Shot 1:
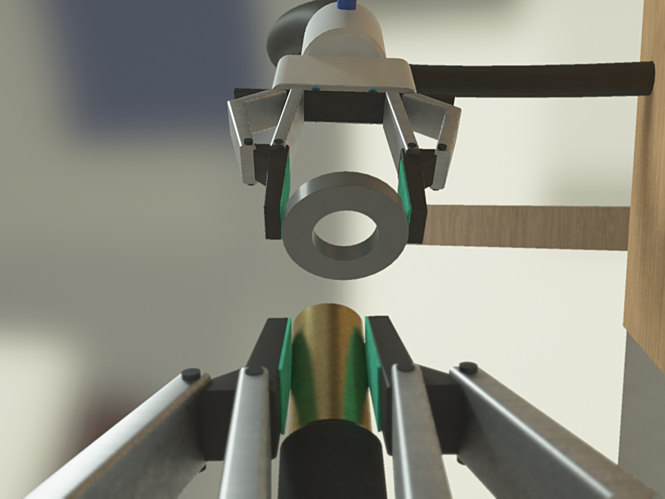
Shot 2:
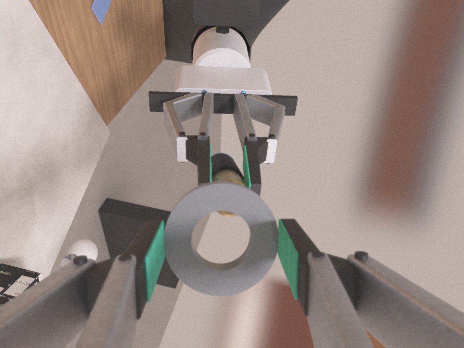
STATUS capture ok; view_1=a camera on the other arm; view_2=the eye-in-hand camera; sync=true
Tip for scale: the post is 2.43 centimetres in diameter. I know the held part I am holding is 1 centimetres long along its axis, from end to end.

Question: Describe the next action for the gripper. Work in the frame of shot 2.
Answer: Tilt the held part's rear end 3° down in the image, pivoting on its leading end. Move the held part 8.6 mm right and 5.8 mm up in the image. Then push it straight on.
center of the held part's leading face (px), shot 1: [345, 236]
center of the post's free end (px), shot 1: [328, 323]
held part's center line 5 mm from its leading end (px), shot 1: [345, 229]
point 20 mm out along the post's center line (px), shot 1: [327, 283]
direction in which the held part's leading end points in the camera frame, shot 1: [0.02, 0.68, -0.73]
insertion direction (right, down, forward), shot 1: [0.03, 0.64, -0.76]
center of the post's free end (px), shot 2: [230, 199]
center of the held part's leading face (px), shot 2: [221, 235]
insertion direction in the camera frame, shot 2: [-0.07, -0.16, 0.98]
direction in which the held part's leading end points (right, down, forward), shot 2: [-0.06, -0.11, 0.99]
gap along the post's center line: 55.2 mm
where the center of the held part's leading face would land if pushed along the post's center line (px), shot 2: [217, 208]
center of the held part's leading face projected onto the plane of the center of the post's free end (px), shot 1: [352, 334]

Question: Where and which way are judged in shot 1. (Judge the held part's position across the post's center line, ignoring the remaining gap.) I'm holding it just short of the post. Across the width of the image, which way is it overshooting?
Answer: To the right.
